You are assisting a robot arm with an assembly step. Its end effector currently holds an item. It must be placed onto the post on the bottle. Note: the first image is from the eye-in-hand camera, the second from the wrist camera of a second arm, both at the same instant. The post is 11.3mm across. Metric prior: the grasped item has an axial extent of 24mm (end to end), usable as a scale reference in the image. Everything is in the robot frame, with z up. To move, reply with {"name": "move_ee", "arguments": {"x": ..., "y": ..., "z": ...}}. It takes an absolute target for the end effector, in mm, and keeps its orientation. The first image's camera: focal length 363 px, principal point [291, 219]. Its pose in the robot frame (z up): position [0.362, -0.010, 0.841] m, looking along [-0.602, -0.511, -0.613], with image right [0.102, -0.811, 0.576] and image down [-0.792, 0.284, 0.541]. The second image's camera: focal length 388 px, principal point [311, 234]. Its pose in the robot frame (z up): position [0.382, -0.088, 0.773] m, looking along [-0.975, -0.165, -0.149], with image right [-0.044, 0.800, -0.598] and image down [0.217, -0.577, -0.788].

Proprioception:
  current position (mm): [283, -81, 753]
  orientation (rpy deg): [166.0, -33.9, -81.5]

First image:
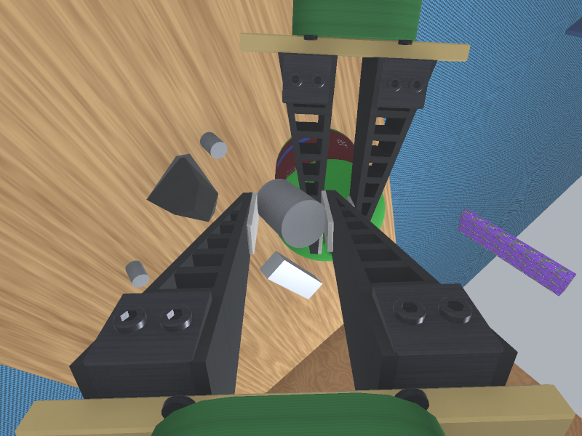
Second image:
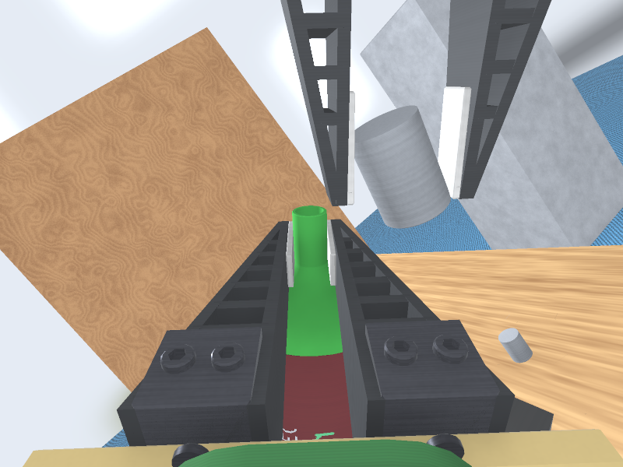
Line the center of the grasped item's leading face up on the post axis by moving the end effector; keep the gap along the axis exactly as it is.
{"name": "move_ee", "arguments": {"x": 259, "y": -102, "z": 773}}

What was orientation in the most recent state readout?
[166.0, -33.9, -81.5]

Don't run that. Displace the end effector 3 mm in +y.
{"name": "move_ee", "arguments": {"x": 283, "y": -78, "z": 753}}
